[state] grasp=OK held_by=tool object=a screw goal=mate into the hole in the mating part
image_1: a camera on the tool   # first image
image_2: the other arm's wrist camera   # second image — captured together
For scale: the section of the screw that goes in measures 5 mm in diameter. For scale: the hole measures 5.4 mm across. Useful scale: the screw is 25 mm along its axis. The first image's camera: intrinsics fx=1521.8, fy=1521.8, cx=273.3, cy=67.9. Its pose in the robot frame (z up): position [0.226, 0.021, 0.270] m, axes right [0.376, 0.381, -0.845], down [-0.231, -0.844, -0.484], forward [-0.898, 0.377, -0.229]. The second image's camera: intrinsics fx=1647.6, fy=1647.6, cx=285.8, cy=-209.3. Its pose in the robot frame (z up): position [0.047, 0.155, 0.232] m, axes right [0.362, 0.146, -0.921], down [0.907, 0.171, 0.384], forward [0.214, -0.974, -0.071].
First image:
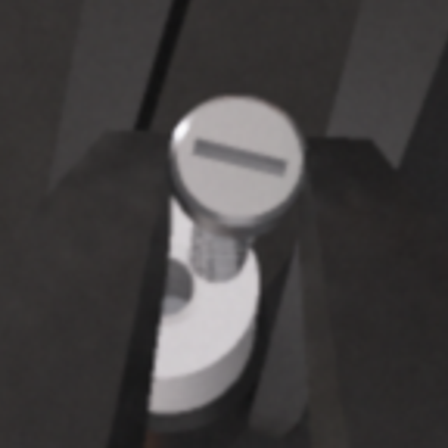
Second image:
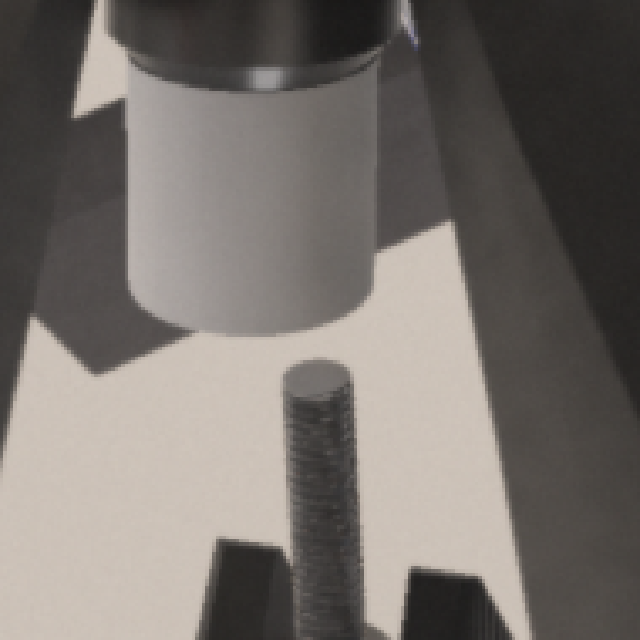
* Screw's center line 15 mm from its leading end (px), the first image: (229, 201)
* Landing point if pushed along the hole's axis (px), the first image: (217, 276)
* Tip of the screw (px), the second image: (316, 376)
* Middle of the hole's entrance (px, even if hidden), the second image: (251, 275)
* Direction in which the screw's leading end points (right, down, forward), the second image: [-0.05, -0.98, -0.17]
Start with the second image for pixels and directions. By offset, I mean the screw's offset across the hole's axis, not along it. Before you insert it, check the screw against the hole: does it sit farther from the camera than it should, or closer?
Closer
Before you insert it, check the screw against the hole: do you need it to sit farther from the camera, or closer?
Farther
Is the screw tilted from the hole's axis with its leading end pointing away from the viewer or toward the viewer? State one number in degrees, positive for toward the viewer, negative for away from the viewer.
0
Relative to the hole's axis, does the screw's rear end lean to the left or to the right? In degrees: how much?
4° right
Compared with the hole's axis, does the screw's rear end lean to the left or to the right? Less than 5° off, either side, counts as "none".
none
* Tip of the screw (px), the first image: (217, 256)
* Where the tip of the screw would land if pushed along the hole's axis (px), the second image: (317, 288)
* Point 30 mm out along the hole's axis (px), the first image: (149, 167)
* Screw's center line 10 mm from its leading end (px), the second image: (324, 512)
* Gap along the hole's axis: 6.3 mm
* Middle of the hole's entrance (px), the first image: (163, 282)
